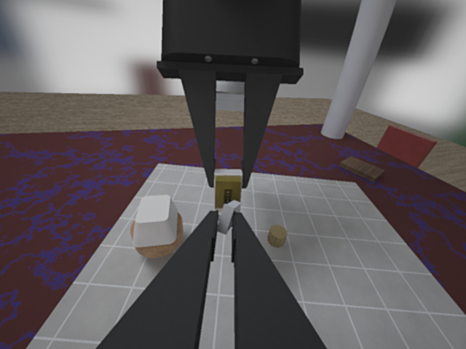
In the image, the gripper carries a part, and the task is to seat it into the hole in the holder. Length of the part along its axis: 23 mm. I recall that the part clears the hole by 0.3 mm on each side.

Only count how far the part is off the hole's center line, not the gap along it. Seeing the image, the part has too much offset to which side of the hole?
The right
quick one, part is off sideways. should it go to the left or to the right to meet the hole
to the left
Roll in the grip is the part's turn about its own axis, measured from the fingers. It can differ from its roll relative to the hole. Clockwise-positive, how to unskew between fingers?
-13°
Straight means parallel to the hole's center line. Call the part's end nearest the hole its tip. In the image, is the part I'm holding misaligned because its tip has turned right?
Yes
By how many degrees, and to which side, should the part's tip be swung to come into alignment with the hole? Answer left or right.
14 degrees, left
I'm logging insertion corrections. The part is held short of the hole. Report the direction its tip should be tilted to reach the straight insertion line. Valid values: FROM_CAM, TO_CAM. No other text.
TO_CAM
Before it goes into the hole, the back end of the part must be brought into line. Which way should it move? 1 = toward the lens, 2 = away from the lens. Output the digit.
2
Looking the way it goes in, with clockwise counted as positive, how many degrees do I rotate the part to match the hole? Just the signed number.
-13
